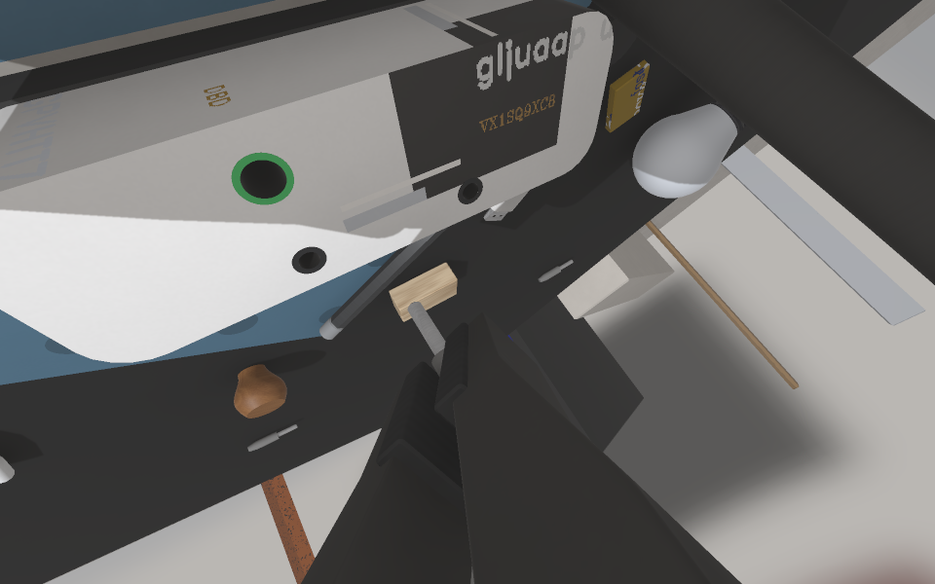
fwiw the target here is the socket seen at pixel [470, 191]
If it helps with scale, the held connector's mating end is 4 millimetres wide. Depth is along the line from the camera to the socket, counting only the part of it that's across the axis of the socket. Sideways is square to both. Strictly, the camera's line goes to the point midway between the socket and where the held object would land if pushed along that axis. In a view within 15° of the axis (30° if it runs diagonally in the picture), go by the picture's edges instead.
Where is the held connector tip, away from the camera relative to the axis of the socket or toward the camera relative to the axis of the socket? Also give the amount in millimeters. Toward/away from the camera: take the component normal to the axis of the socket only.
16.8 mm away
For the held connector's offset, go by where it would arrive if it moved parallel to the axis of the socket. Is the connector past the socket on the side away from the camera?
Yes
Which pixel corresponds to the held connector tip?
[413, 305]
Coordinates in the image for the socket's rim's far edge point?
[473, 197]
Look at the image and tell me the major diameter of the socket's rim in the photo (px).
19
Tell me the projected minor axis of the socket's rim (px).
13
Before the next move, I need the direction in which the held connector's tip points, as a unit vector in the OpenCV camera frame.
[-0.50, -0.66, 0.56]
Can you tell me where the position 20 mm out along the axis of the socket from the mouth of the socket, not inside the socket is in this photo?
[521, 239]
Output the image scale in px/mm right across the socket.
4.3
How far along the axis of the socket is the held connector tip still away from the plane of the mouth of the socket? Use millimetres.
2.5 mm
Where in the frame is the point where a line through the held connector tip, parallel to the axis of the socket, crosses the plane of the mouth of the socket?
[409, 299]
